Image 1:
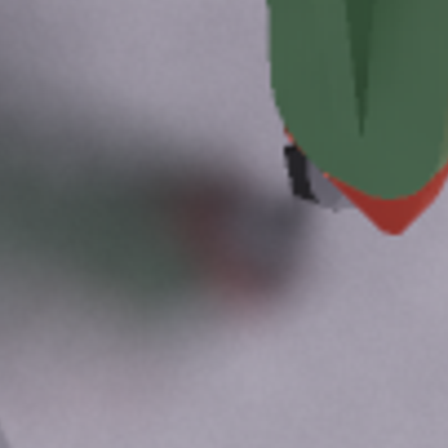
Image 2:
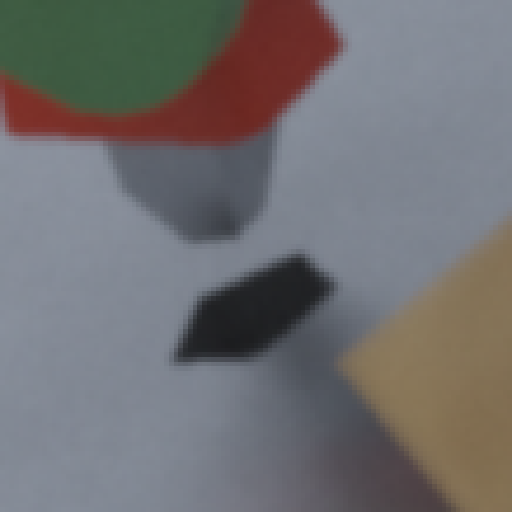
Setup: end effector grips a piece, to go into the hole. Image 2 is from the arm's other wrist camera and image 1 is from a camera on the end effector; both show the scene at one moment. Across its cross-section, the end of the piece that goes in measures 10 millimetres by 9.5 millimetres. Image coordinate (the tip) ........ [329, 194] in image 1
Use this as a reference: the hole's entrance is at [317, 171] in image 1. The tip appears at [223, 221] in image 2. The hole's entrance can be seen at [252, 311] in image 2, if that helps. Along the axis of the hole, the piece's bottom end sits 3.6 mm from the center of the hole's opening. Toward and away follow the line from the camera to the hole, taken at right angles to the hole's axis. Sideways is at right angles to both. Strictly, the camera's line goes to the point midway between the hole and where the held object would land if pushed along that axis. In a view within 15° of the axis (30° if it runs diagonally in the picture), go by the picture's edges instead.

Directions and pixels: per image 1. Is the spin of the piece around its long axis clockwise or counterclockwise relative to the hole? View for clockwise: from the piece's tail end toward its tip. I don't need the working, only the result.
Counterclockwise

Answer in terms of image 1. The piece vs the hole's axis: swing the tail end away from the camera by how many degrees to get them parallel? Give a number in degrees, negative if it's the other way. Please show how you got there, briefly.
Tip at [329, 194]
10 mm back along its center line: [364, 155]
If it were straight, that would be at [375, 161]
The difference has a component of 4.0 px towards the camera
At about 6.3 px/mm, that's 4.0 / 6.3 = 0.6 mm
Its tail end leans asin(0.6 / 10) = 3° that way, so its tip points away from the camera
Final answer: 3

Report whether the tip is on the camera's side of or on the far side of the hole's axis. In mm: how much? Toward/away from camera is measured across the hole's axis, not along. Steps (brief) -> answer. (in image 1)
Image 1: tip at [329, 194], hole at [317, 171]
Image 2: tip at [223, 221], hole at [252, 311]
Let g be the gap along the axis, d the offset away from image 1's camera, and s the offset downward in image 1
s ≈ 3.1 mm
In image 1 it looks -0.5 mm out along the axis: 0.65 g + 0.76 d - 0.01 s = -0.5
In image 2 it looks 5.3 mm out along the axis: 0.9 g - 0.26 d + 0.36 s = 5.3
Solving: g = 3.6 mm, d = -3.7 mm
Final answer: Camera's side, 3.7 mm

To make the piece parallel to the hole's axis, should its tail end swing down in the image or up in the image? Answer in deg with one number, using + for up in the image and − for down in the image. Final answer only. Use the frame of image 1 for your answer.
-8

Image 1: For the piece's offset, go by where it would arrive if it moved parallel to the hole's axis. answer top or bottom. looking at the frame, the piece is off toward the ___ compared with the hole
bottom

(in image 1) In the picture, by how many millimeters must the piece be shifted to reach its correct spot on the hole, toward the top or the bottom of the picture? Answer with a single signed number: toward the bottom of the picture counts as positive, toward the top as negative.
-3.1 mm
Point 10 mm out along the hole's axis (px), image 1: [361, 139]
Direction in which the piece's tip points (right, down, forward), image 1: [-0.38, 0.45, 0.80]
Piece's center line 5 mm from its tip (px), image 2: [195, 148]
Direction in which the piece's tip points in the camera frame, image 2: [0.37, 0.84, 0.40]
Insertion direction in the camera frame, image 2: [0.49, 0.81, 0.33]
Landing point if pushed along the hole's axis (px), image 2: [251, 270]
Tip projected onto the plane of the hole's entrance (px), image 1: [314, 204]
